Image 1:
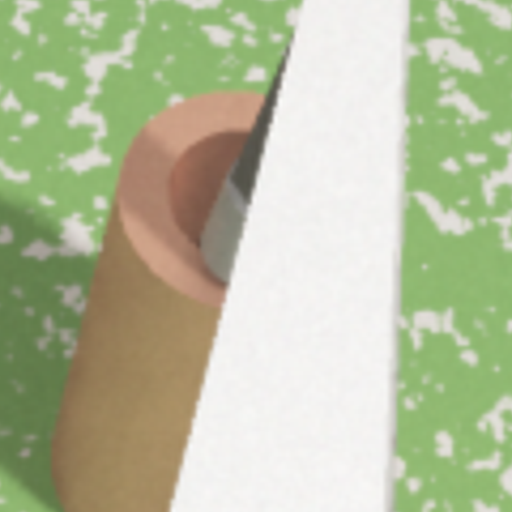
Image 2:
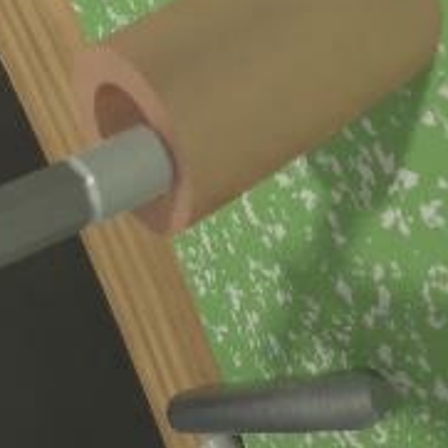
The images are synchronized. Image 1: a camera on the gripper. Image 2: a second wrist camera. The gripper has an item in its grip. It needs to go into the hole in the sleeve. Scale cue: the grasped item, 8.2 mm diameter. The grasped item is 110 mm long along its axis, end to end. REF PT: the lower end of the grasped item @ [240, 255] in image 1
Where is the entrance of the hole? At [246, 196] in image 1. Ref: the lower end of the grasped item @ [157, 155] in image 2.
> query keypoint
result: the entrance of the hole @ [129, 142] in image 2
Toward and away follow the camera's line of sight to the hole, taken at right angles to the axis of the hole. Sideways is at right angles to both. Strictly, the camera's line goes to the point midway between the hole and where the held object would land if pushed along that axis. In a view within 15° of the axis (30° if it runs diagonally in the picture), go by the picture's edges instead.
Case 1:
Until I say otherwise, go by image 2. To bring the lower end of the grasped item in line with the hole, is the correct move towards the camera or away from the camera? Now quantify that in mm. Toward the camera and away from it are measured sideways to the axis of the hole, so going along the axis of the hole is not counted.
Away, 6.1 mm
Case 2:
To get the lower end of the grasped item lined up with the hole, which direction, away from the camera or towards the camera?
Away
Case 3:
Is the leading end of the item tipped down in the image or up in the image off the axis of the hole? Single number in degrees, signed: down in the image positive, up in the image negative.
4
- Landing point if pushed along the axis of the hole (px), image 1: [239, 257]
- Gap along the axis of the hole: 0.4 mm
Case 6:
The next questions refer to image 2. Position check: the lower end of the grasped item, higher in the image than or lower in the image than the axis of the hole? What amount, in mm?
Lower, 3.0 mm
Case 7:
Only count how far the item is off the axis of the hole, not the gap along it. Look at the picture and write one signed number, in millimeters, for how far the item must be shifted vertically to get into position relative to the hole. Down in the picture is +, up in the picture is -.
-3.0 mm
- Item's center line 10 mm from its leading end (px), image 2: [82, 191]
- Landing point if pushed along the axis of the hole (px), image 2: [160, 154]
